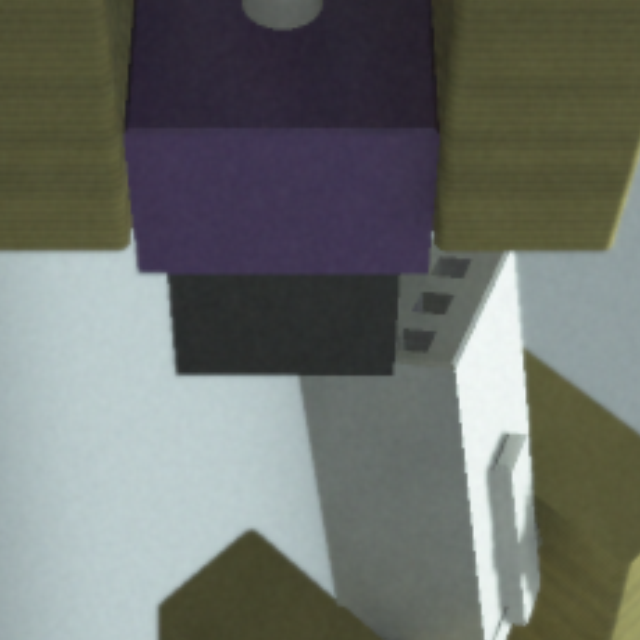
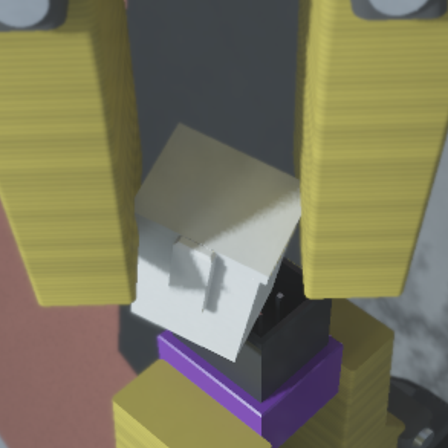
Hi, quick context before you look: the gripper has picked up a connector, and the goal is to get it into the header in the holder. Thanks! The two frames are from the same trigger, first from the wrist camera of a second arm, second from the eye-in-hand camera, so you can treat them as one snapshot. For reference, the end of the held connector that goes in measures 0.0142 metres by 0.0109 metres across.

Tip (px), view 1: (406, 294)
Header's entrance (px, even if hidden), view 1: (285, 274)
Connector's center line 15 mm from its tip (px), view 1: (427, 467)
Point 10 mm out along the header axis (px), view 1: (286, 365)
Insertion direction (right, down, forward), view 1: [0.00, -0.62, -0.79]
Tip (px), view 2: (202, 301)
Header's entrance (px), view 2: (249, 283)
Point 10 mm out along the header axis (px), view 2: (249, 229)
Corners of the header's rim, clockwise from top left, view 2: (180, 278), (238, 232), (319, 288), (261, 337)
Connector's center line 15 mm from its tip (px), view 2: (212, 250)
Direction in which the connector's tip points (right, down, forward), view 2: [-0.09, 0.35, 0.93]
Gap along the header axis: 2.8 mm
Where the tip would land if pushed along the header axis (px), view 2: (202, 315)
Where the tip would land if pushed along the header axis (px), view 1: (408, 266)
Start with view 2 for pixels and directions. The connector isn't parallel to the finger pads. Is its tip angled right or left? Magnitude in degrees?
6.4° left
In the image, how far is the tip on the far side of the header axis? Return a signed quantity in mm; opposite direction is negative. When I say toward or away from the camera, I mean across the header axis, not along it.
-5.2
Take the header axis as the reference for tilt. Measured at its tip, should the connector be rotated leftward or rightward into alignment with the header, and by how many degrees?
Rightward, 6.3°
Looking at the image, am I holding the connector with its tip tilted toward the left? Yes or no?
Yes
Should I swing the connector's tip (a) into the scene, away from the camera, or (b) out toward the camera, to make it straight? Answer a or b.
b
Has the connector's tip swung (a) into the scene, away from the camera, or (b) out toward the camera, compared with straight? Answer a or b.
a
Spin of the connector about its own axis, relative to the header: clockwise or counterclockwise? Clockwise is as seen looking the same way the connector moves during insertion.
Counterclockwise
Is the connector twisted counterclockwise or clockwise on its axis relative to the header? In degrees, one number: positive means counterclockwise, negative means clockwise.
18.8
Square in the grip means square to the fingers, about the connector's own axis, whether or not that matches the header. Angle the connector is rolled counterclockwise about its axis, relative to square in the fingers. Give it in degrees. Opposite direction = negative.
-27.2
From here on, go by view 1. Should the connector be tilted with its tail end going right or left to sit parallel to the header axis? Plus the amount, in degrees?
8.2° left
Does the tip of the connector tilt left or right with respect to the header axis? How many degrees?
8.2° left
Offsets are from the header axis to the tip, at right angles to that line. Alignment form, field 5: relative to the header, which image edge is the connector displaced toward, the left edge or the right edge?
Right edge
